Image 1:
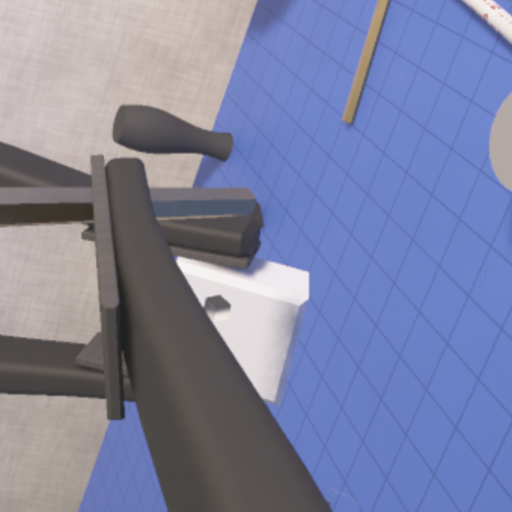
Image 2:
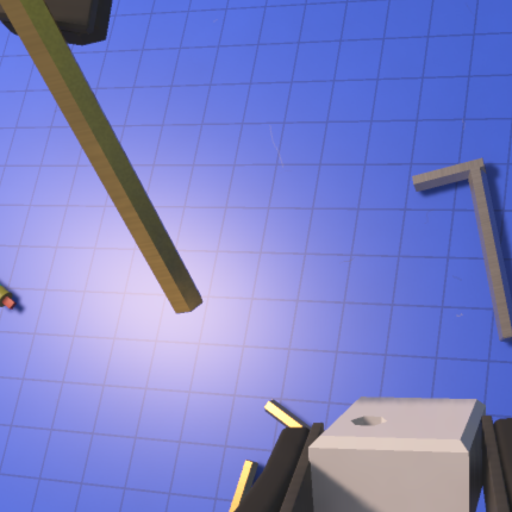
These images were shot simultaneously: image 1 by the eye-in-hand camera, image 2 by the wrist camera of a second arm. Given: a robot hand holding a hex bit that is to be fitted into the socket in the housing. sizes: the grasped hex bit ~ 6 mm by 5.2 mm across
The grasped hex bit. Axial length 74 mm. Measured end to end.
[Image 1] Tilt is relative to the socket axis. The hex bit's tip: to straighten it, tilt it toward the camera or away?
Toward, by 10.0°.
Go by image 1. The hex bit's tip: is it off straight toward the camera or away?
Away, by 10.0°.
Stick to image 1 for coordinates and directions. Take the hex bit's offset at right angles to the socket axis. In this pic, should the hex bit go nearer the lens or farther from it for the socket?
Farther
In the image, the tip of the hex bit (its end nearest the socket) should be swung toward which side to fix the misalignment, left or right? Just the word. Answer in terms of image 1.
left
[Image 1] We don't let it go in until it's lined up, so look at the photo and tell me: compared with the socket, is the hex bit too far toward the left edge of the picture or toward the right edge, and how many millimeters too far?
Toward the right edge, 0.7 mm
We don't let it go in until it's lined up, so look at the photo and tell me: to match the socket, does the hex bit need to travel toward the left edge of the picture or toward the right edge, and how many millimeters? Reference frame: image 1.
Toward the left edge, 0.7 mm
